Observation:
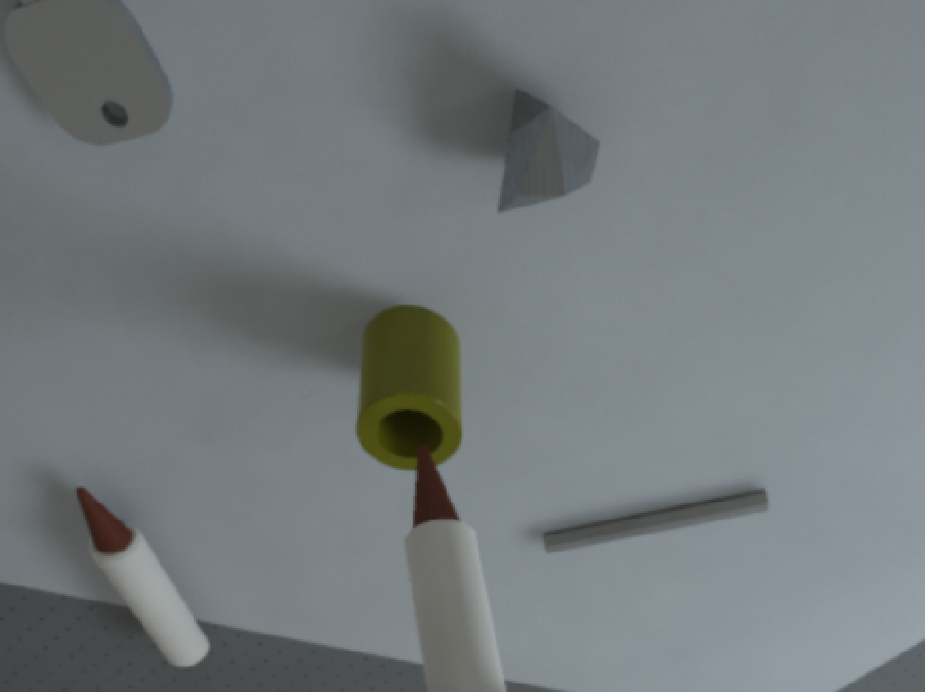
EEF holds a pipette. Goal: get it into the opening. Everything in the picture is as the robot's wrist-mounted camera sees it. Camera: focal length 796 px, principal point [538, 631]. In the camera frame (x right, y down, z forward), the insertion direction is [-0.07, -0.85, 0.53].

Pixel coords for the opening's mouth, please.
[409, 434]
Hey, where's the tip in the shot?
[422, 447]
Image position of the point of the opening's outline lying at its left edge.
[376, 432]
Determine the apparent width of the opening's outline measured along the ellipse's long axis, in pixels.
67
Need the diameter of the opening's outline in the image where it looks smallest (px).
48
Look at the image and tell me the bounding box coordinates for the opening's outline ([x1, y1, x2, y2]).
[376, 409, 442, 458]
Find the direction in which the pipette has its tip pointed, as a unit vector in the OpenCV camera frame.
[-0.20, -0.92, 0.33]
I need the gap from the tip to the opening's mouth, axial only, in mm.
6.3
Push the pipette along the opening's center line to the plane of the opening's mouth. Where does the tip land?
[423, 425]
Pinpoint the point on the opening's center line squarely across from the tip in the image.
[409, 457]
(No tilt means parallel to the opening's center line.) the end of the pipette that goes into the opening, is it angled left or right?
left
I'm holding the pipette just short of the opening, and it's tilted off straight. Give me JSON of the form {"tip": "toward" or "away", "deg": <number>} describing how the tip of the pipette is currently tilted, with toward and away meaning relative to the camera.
{"tip": "toward", "deg": 11.0}
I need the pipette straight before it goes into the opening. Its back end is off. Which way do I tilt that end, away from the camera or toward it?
Toward the camera.
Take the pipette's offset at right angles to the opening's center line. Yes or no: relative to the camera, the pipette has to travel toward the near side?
No
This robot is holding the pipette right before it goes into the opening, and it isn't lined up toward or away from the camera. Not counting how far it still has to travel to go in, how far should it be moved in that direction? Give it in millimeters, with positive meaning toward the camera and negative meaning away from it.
-2.8 mm
